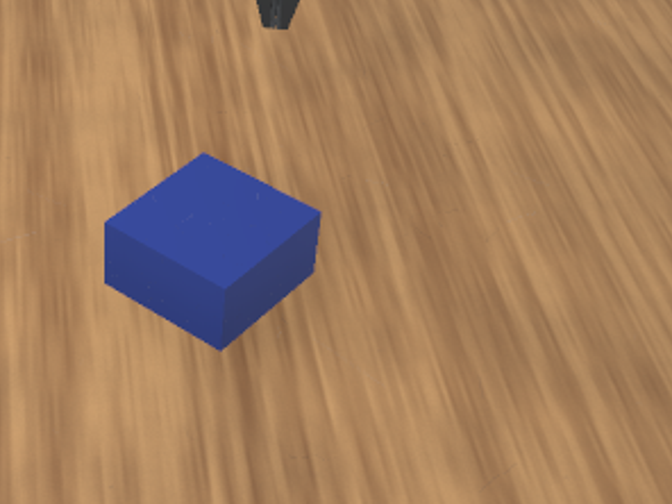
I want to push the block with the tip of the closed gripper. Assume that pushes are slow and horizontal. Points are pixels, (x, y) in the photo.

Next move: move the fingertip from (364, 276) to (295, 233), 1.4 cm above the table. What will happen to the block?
It slides, and turns counterclockwise by about 20° (seen from above).
